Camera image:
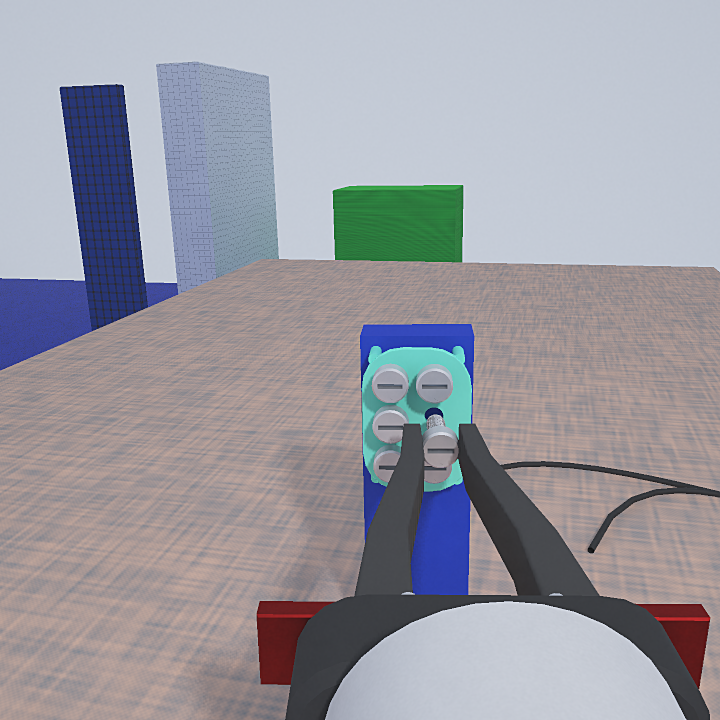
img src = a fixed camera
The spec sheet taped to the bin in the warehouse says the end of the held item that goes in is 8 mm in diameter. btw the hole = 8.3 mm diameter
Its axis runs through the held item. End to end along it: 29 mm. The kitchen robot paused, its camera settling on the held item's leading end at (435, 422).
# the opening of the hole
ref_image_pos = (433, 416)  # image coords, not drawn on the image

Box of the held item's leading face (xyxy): [426, 414, 444, 431]
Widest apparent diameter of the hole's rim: 19 px
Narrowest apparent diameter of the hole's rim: 18 px
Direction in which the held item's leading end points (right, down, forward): [0.03, -0.30, 0.95]
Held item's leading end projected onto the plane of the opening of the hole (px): (435, 415)
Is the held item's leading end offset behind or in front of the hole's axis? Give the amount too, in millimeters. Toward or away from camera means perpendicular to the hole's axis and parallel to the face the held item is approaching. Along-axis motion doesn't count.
0 mm
